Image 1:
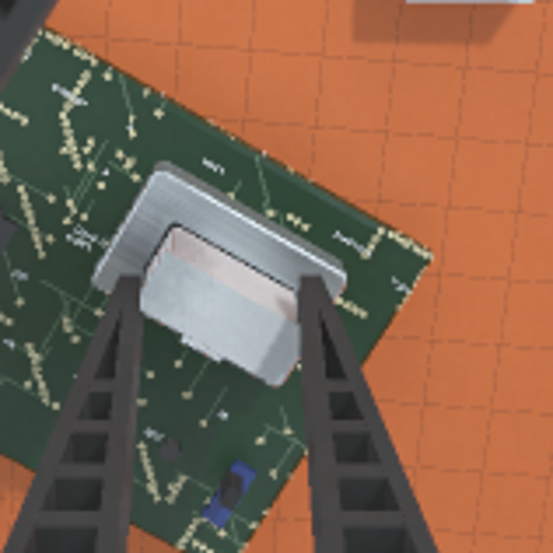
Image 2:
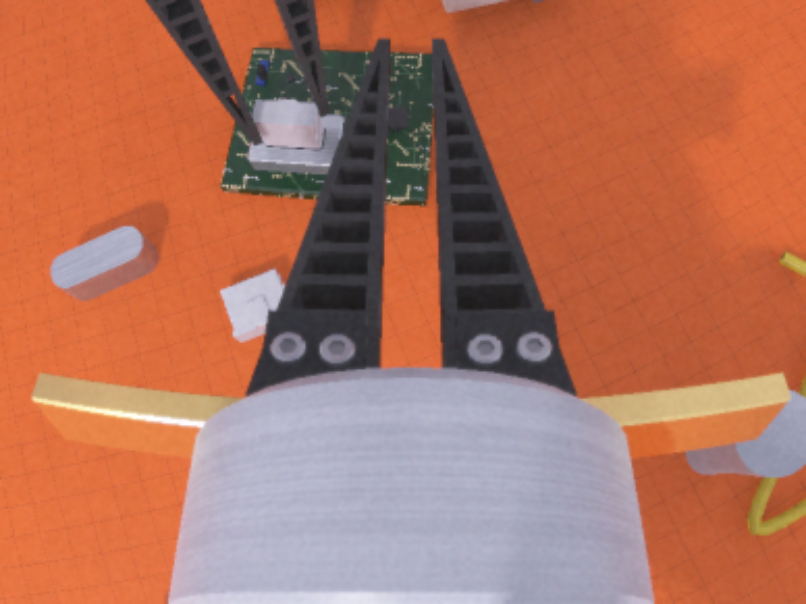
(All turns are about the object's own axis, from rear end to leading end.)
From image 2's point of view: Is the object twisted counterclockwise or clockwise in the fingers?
clockwise
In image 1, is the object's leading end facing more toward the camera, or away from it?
away
